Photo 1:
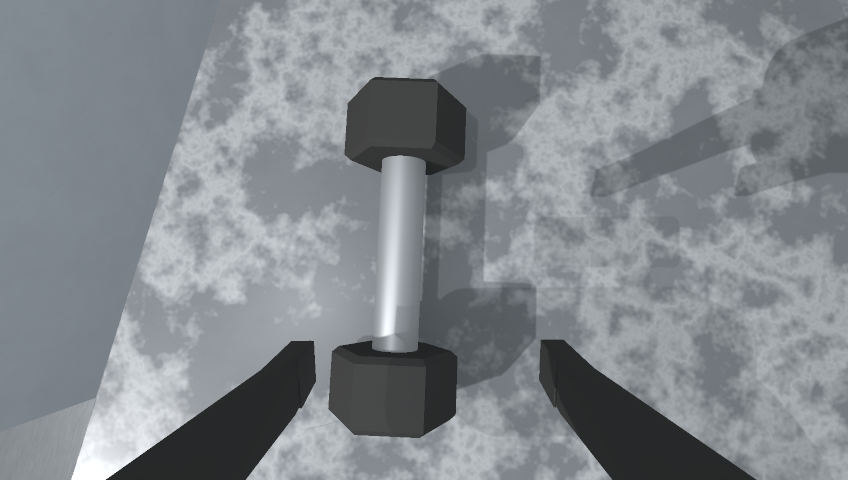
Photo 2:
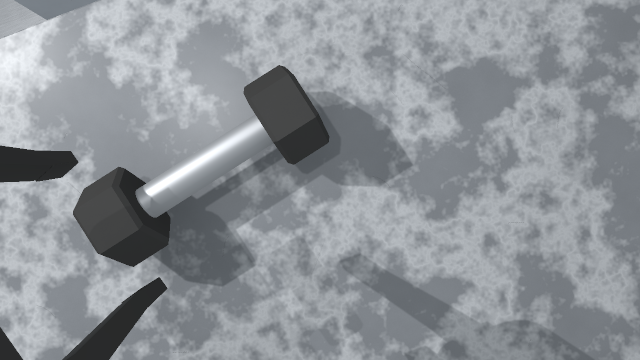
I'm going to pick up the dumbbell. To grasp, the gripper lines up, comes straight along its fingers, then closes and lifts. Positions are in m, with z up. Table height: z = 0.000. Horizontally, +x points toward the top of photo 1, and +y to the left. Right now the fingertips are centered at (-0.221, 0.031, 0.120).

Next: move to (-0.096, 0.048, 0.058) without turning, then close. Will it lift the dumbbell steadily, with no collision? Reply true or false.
false

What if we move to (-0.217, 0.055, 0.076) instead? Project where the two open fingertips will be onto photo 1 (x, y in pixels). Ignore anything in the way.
(286, 330) and (453, 329)

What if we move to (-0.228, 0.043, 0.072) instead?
(317, 356) and (480, 356)
